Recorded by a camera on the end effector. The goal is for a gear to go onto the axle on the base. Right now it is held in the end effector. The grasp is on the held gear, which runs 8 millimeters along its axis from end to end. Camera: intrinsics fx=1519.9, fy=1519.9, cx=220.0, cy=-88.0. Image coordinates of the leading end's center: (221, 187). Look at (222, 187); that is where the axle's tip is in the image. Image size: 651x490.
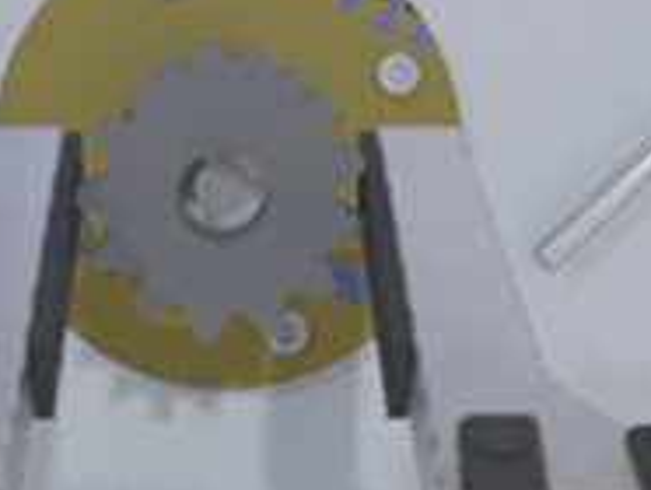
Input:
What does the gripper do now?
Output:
It's lined up and straight, so slide it straight on.
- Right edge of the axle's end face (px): (249, 187)
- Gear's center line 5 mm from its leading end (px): (222, 193)
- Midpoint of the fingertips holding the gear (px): (220, 166)
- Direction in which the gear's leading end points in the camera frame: [0.00, 0.06, 1.00]
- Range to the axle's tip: 17.6 cm

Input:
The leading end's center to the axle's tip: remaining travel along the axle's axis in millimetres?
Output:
Unclear when looking along the axis: about 0 to 7 mm. A look from the side would help.
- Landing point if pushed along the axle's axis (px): (221, 187)
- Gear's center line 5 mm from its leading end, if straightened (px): (221, 193)
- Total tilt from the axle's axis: 0.2°
